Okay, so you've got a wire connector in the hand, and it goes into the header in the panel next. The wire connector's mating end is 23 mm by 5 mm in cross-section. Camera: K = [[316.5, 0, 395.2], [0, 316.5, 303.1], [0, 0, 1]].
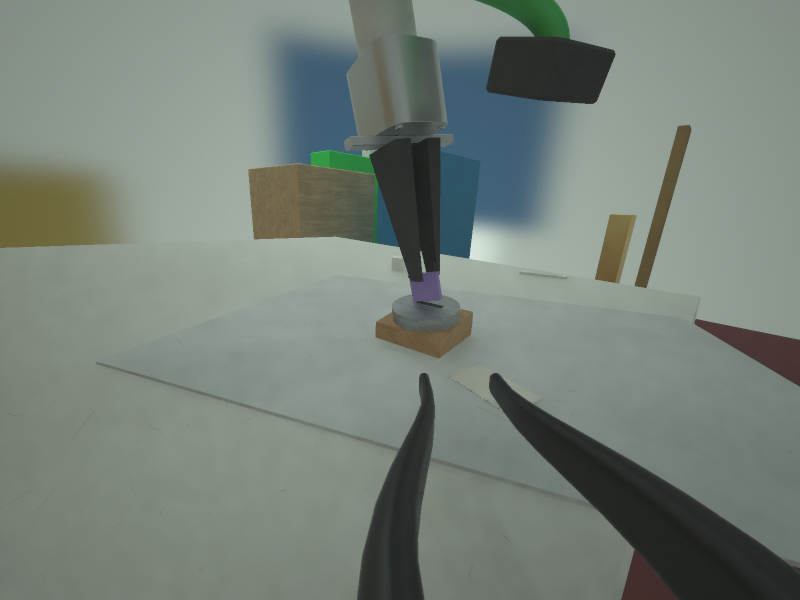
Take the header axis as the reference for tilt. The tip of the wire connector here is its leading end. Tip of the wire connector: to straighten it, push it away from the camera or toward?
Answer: Away
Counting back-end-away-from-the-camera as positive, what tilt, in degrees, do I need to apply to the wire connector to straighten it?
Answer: -9 degrees
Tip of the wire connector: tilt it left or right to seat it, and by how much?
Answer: Left by 10°
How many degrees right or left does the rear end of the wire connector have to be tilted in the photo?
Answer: 10° right.
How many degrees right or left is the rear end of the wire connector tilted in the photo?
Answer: 10° left.
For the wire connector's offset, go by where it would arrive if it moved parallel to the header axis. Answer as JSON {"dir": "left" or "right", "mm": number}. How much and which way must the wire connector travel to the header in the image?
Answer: {"dir": "right", "mm": 2}
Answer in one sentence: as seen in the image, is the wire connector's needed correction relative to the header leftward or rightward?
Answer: Its needed correction is rightward.
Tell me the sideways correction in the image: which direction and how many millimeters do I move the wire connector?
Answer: Right, 2 mm
